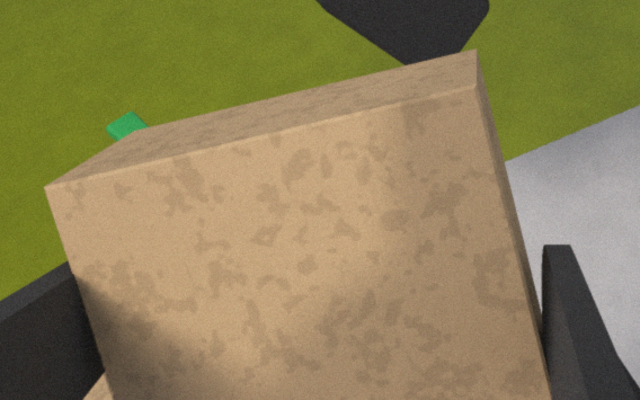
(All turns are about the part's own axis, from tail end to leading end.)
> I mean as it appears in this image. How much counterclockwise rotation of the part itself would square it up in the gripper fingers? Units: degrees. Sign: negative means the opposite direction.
-13
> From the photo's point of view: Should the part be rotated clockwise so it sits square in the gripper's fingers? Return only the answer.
yes
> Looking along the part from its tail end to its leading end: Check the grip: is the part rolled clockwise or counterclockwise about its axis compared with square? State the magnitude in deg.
counterclockwise, 13°
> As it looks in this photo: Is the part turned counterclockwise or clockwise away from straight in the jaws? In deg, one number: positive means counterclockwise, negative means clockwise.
13
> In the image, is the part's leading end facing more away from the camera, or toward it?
away
